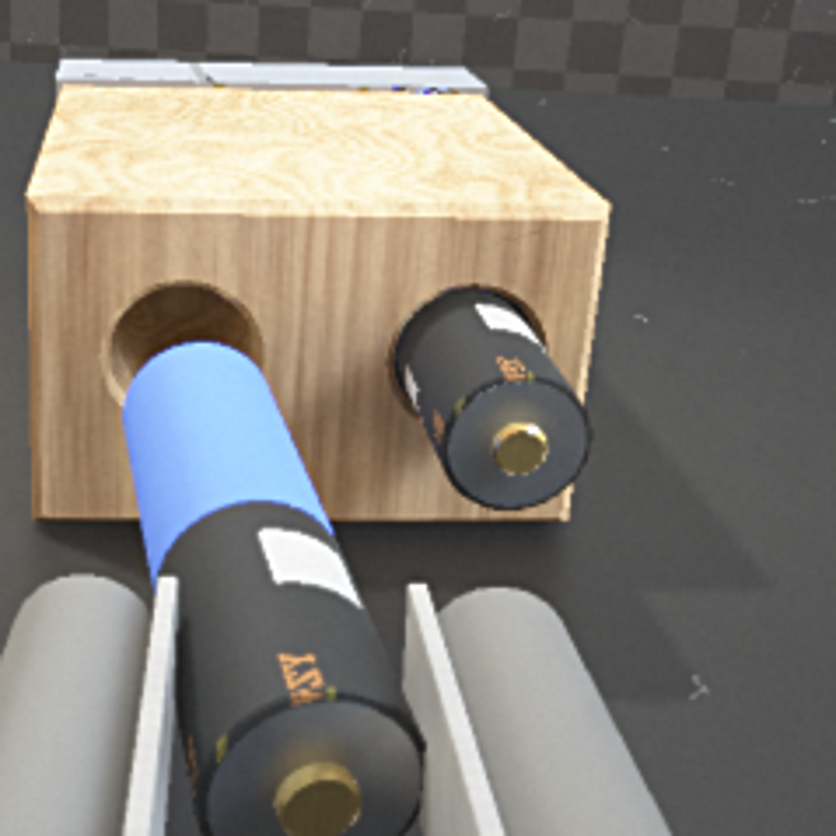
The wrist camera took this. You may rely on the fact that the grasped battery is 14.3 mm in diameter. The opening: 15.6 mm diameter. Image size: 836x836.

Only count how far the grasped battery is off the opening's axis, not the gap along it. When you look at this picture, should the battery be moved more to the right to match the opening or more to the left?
left

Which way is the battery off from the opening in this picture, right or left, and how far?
Right, 1.0 mm

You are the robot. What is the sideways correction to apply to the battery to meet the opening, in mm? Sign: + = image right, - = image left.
-1.0 mm

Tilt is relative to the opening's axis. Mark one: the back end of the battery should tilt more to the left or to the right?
left

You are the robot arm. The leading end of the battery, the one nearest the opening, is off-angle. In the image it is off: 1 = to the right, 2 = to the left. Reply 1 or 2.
2
